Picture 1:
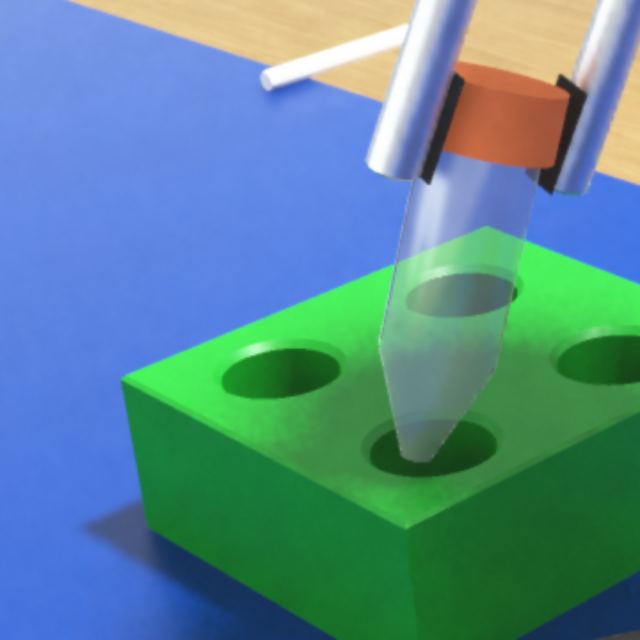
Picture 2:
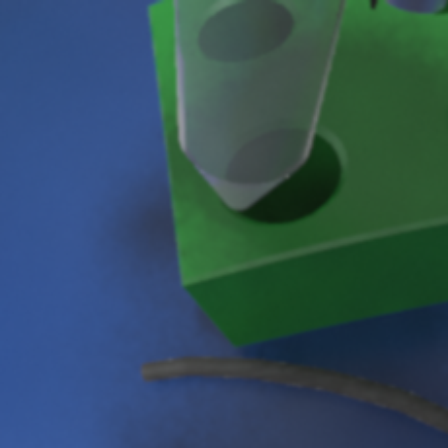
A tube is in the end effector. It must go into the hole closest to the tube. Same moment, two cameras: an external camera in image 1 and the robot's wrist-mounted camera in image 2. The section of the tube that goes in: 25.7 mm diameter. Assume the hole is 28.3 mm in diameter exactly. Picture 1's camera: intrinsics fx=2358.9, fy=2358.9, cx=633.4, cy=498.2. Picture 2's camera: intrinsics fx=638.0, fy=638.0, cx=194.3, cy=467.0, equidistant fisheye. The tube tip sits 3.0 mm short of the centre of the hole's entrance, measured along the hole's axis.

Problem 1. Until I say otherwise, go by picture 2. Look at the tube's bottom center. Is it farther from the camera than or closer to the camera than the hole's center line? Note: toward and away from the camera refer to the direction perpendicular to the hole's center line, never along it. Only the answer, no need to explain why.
Closer
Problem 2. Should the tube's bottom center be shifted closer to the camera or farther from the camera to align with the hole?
Farther
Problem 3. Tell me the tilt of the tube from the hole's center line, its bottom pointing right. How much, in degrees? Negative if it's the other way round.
-19
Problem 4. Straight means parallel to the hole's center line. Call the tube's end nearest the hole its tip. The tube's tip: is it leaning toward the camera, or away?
away
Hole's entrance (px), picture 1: x=432, y=441
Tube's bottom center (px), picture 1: x=415, y=457
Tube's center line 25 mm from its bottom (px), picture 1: x=439, y=347
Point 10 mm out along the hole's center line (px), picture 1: x=428, y=401
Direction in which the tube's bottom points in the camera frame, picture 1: [-0.23, 0.93, 0.29]
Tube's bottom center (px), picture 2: x=238, y=197
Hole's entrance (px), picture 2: x=279, y=169
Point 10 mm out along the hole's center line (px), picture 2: x=269, y=143
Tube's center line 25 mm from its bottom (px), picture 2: x=246, y=126
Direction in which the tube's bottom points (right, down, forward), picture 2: [0.00, 0.18, 0.98]
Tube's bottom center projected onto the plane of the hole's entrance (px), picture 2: x=242, y=204
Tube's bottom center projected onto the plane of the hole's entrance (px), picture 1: x=417, y=469
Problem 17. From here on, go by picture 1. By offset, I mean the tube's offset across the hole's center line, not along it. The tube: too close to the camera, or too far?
Too close
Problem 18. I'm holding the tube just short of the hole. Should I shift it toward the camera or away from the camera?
I should shift it away from the camera.
